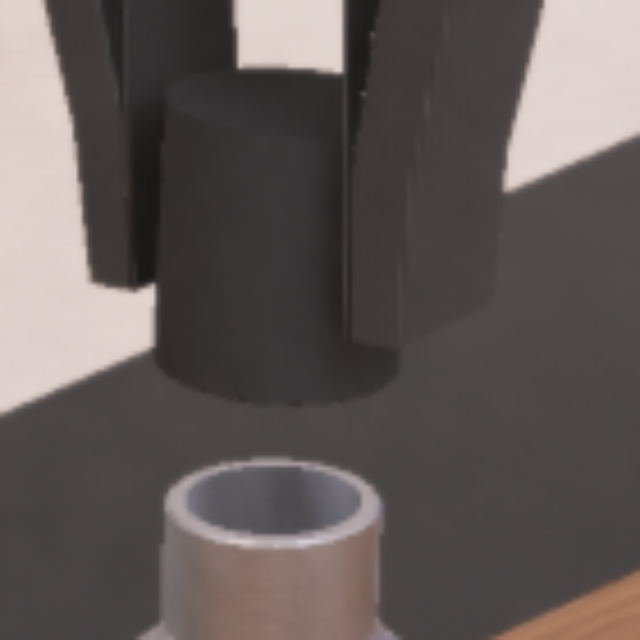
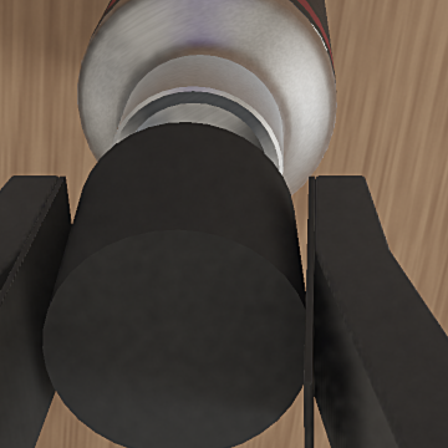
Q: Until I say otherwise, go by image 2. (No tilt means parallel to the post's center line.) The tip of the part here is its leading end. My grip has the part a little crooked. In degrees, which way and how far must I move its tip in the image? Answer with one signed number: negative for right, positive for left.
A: -2.6°
